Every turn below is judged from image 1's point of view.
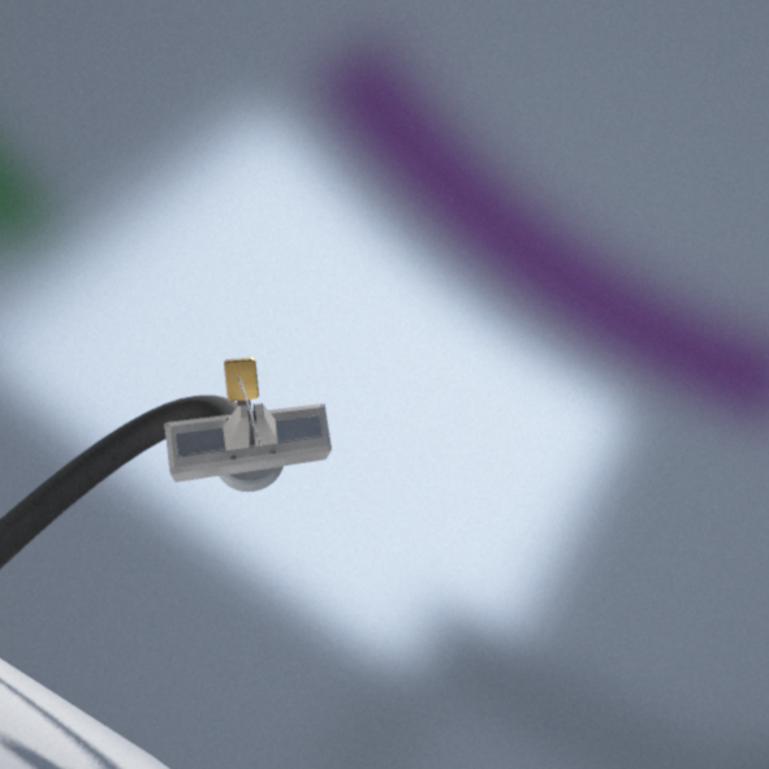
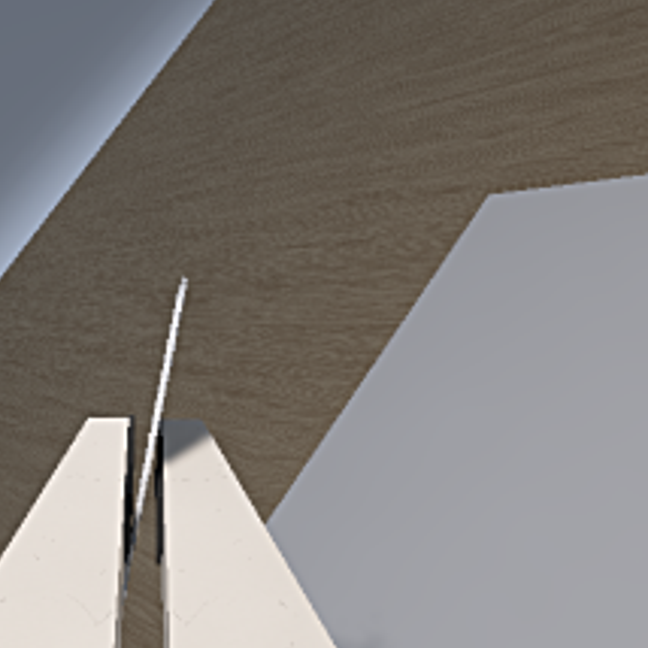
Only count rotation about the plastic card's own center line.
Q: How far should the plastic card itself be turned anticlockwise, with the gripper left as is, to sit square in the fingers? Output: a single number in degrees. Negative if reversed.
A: -10
